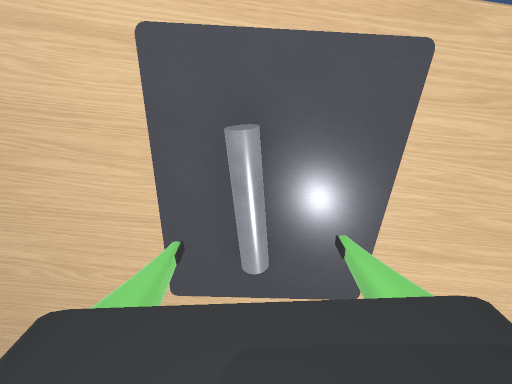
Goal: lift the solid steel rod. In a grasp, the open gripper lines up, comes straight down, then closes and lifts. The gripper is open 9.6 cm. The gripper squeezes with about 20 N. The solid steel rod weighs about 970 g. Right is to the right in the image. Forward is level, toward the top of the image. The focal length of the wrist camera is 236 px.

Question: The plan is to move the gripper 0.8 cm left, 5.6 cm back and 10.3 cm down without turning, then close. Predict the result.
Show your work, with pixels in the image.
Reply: Open fingertips: (207, 230) and (292, 227)
Their height above the table: 0.8 cm
Way in: clear.
The fingers overlap it by 2.4 cm from their tips.
Width at the pads: 3.1 cm
Once gripped, the pads press on it head-on.
Weight: about 970 g
Center of mass: (249, 204), 3.5 cm horizontally from the middle of where it's gripped
That's more twist than the pads can resist.
Answer: It swings in the fingers, since they grip too far from its center of mass.
